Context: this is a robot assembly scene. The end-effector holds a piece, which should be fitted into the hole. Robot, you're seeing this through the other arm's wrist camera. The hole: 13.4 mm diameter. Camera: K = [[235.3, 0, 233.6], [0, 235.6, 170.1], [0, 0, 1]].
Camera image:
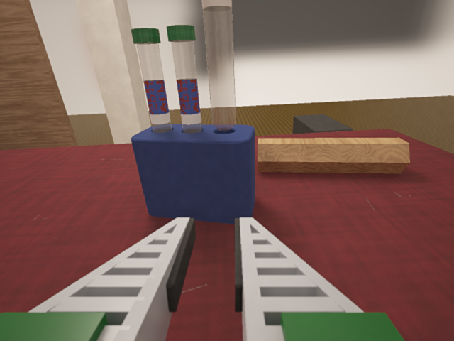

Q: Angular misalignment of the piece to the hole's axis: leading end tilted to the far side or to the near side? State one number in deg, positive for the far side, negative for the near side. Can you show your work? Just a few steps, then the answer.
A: If it were straight, the piece would be seen about 75° from end-on
It's seen about 75° from end-on
Its top leans 75 - 75 = 0°
So: 0
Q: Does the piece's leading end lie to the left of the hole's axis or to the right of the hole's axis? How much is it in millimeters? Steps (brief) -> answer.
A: Leading end at (224, 130), hole at (224, 130)
Gap along the axis ≈ 7.8 mm
Pushed straight in, it lands at (225, 145)
Its miss has a component of 0.0 px right
Scale that way ≈ 1.75 px/mm
Offset = 0.0 / 1.75 = 0.0 mm
So: 0.0 mm
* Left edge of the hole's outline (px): (214, 131)
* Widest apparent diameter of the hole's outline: 21 px
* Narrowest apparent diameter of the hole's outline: 6 px
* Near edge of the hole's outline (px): (224, 133)
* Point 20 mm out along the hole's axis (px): (222, 97)
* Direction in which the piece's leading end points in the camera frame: [0.04, 0.91, 0.42]
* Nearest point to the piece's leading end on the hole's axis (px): (223, 118)
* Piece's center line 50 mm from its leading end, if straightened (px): (217, 12)
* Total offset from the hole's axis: 28.6 mm
